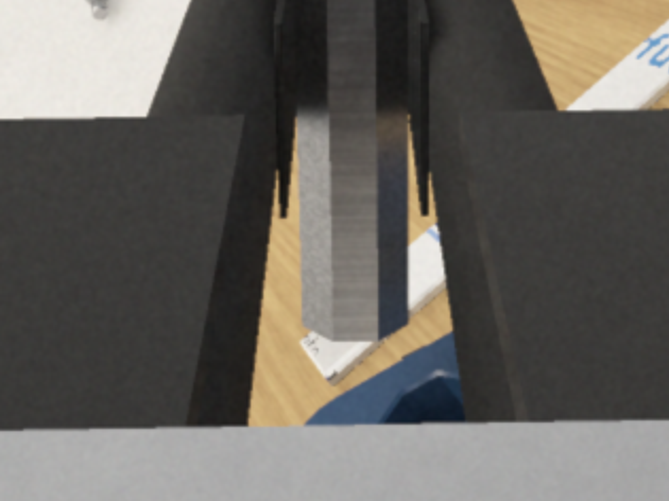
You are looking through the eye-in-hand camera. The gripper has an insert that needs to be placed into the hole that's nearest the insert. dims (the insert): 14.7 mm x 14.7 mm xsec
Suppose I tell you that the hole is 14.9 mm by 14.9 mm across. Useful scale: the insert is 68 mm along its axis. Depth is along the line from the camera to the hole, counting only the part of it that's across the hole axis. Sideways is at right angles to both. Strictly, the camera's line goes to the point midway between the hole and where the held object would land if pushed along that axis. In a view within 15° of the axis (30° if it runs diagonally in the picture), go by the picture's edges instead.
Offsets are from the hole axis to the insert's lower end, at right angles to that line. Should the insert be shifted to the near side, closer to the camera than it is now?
Yes
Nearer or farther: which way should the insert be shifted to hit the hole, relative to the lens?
Nearer
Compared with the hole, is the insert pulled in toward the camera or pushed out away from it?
Pushed out
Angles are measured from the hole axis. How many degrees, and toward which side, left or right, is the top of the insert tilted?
33 degrees, right
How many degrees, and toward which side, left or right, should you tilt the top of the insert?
33 degrees, left
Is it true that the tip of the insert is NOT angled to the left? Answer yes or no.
no
